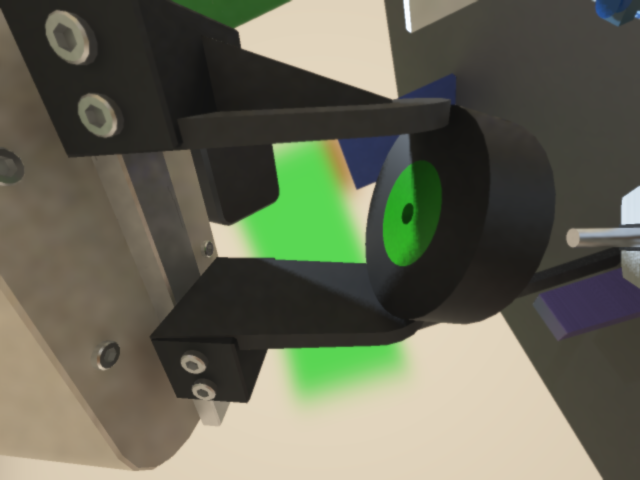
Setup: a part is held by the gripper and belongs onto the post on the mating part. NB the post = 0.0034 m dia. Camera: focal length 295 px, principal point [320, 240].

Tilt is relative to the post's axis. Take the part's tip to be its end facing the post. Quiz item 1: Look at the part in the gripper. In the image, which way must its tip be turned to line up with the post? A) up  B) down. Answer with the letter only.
A
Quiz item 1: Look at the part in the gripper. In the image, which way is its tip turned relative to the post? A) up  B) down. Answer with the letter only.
B
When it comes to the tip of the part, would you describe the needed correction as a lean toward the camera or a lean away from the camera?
Toward
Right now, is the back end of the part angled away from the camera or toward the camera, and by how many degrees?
Toward the camera, 22.0 degrees
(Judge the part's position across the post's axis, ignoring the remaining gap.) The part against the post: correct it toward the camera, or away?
away
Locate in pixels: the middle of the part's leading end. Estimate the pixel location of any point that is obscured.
[459, 223]
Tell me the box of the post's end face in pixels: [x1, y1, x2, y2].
[566, 228, 579, 247]
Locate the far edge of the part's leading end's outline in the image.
[408, 221]
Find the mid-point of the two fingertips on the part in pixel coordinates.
[432, 219]
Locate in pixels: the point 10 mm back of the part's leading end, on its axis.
[410, 214]
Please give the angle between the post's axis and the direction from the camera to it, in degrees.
57.8 deg
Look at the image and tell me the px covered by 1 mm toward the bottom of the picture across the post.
5.6
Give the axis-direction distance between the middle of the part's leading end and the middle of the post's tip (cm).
2.0 cm
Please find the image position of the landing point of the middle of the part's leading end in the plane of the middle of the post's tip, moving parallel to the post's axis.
[579, 221]
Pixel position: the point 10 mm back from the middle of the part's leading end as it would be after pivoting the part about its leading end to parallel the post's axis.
[403, 224]
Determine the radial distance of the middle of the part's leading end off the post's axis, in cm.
0.3 cm
